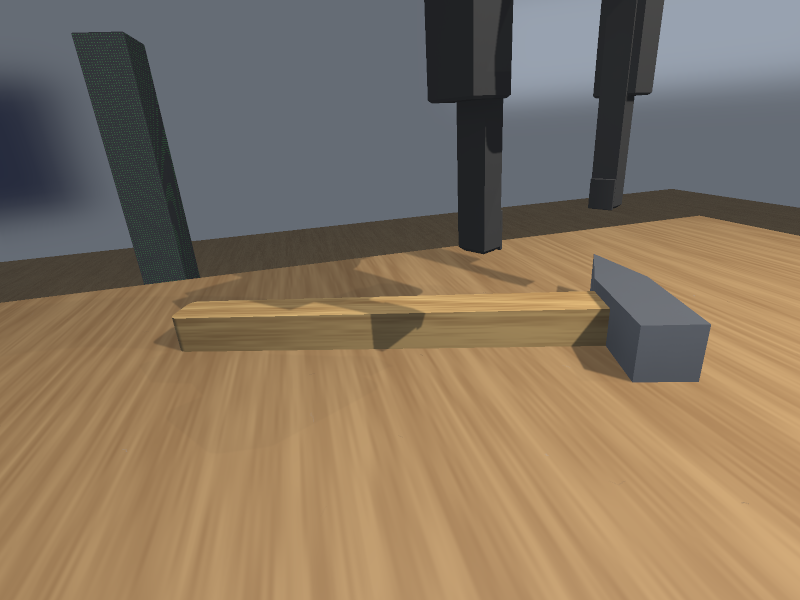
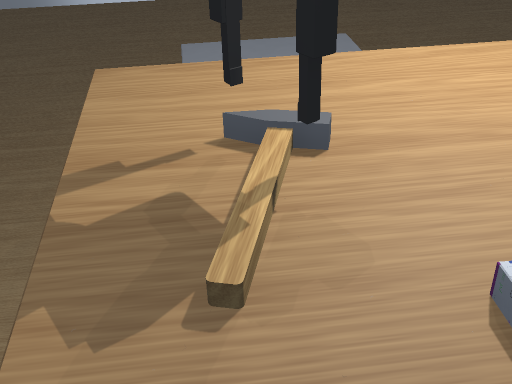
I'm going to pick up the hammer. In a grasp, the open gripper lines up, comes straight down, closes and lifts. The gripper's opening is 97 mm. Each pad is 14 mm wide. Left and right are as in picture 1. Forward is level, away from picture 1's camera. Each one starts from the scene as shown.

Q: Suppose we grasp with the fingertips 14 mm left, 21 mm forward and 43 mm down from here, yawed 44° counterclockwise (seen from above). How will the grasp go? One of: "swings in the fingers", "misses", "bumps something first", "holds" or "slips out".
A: swings in the fingers

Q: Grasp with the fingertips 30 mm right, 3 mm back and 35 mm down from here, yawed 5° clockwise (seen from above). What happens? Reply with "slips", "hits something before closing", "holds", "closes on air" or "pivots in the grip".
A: holds

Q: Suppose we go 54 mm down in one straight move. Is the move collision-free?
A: No.

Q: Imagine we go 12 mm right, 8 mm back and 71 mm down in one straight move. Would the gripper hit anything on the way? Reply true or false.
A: true

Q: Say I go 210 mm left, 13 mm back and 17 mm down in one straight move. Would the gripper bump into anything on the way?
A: No.

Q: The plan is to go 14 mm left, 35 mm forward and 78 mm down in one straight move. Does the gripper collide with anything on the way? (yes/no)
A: yes
